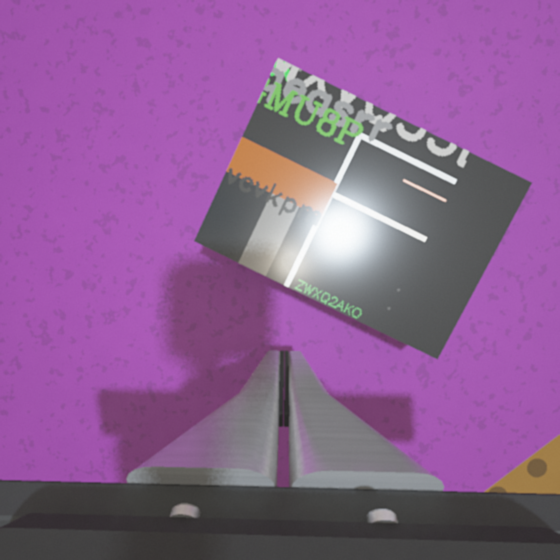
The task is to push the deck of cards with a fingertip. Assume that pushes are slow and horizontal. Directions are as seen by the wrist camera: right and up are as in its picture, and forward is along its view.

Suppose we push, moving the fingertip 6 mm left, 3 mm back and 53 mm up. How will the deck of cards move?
It slides, and turns clockwise by about 25° (seen from above).

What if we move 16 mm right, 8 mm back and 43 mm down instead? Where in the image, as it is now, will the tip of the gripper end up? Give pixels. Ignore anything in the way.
(332, 491)
